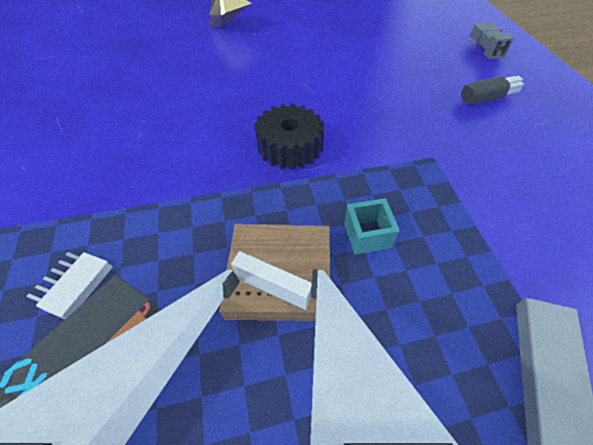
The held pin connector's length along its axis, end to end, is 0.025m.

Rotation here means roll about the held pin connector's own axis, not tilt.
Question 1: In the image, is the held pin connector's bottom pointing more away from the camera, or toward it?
Away
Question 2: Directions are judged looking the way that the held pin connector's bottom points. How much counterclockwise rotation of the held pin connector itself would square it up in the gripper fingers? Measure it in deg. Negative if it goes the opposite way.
24
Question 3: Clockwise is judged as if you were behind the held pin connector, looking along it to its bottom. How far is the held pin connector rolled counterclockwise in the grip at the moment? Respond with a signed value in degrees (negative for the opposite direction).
-24
